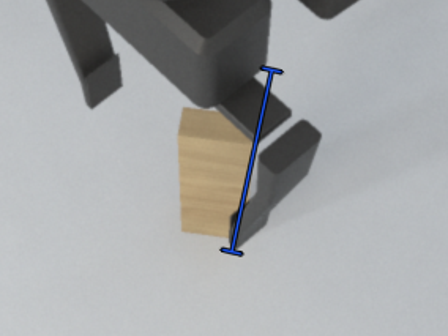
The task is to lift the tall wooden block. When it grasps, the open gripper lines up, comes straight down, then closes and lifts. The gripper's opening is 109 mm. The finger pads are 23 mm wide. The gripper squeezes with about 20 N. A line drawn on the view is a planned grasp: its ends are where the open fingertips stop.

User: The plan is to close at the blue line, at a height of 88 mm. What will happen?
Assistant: It's held firmly, and lifts cleanly.
